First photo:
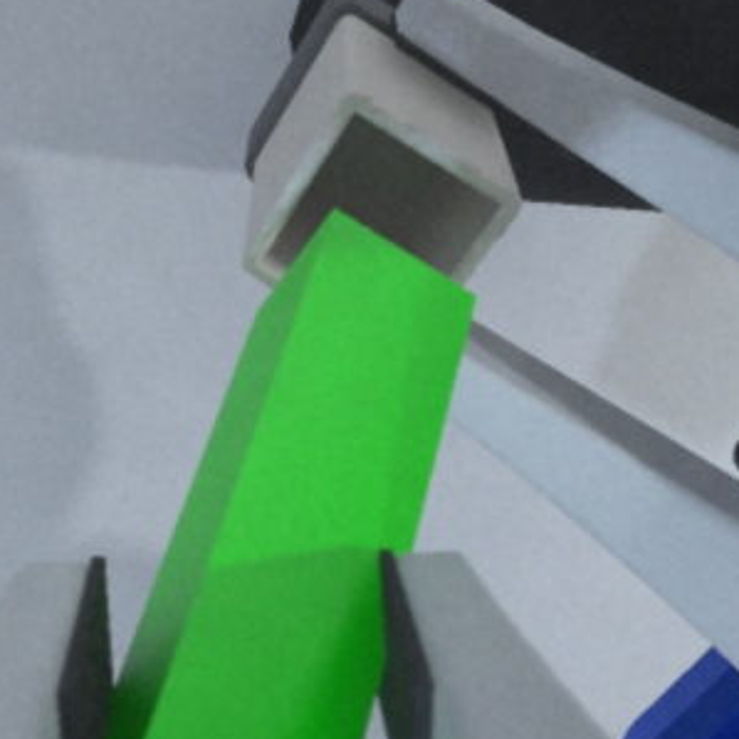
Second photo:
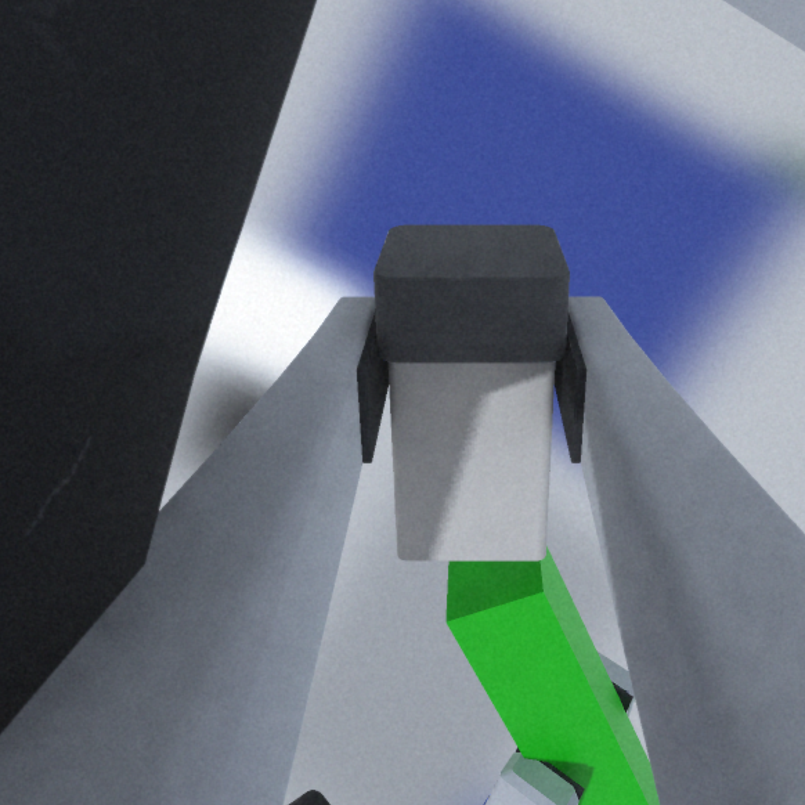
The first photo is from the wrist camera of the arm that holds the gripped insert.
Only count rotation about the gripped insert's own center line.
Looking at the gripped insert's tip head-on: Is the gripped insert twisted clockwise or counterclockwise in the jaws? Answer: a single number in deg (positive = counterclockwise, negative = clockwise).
27.7
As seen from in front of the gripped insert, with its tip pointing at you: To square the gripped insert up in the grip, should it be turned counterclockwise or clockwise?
clockwise
